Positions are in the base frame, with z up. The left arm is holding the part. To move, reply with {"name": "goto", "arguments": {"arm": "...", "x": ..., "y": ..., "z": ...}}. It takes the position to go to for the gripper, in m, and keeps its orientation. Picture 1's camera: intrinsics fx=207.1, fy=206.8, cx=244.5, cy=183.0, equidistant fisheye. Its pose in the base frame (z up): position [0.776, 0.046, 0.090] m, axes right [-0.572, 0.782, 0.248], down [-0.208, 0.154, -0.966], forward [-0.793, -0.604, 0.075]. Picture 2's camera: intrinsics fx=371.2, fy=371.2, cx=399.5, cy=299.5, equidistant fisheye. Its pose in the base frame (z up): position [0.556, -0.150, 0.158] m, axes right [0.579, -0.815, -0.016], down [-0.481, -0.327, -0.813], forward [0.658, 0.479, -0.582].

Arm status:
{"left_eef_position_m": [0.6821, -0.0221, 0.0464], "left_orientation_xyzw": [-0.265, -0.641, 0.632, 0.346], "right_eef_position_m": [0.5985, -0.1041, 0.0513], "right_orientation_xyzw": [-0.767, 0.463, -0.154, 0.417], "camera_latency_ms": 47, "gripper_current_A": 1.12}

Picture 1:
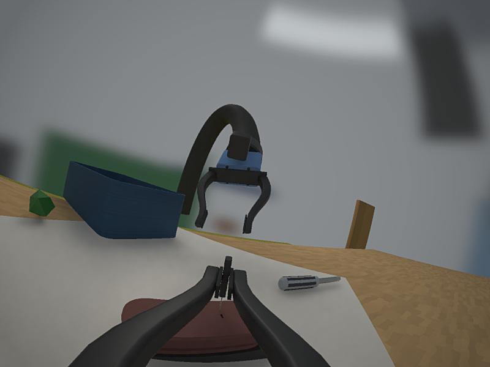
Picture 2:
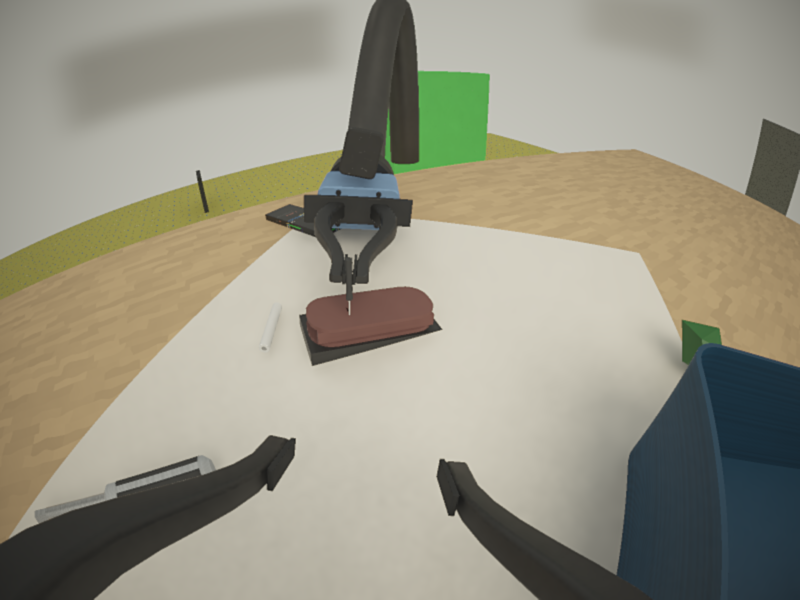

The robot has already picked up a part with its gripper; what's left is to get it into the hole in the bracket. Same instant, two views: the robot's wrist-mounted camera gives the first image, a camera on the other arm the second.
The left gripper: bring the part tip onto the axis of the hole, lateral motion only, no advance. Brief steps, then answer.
Now at [0.6821, -0.0221, 0.0464]
Move by [0.0041, 0.0055, -0.0001]
x: 0.6821 + 0.0041 = 0.6862
y: -0.0221 + 0.0055 = -0.0166
z: 0.0464 - 0.0001 = 0.0463
Answer: {"name": "goto", "arguments": {"arm": "left", "x": 0.6862, "y": -0.0166, "z": 0.0463}}
